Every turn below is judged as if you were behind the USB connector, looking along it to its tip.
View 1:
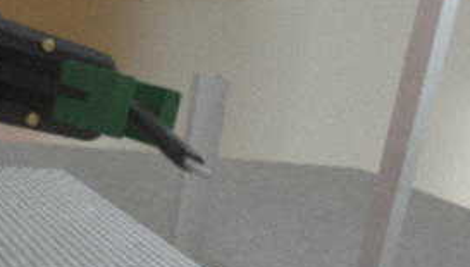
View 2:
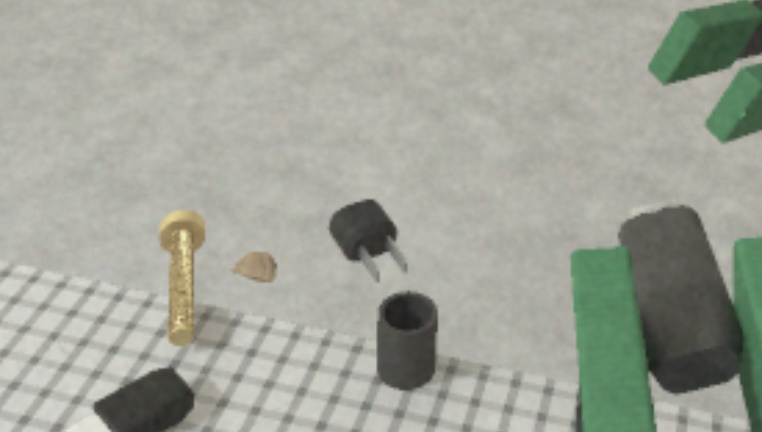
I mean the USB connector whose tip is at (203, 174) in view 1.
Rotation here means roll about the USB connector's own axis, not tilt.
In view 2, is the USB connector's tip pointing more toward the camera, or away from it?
Away
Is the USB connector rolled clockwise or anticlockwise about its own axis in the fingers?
Anticlockwise
